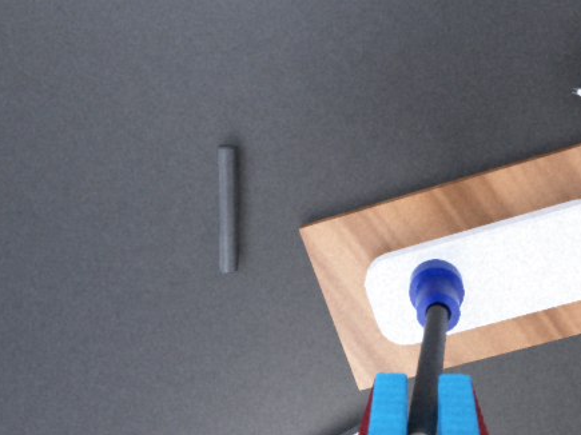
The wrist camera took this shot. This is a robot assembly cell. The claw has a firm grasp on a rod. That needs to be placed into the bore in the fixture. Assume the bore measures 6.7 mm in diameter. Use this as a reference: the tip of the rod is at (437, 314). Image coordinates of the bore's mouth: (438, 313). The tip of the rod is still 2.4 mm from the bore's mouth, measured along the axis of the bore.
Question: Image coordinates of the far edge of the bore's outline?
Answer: (439, 325)

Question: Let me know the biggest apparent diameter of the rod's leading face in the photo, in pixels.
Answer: 18

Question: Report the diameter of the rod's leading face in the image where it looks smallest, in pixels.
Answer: 15

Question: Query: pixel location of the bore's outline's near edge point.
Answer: (437, 301)

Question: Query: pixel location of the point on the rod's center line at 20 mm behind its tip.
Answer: (429, 369)

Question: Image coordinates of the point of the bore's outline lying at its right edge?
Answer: (451, 312)

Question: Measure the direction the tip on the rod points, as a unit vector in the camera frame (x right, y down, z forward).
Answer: [0.16, -0.30, 0.94]

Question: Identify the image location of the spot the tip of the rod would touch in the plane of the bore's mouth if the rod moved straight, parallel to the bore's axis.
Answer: (437, 309)

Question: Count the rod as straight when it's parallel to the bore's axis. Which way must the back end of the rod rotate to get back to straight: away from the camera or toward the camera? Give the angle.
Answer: Toward the camera, 4.5°

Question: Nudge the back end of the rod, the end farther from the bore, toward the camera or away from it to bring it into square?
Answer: Toward the camera

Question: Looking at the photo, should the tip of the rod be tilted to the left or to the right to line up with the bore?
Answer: To the left.
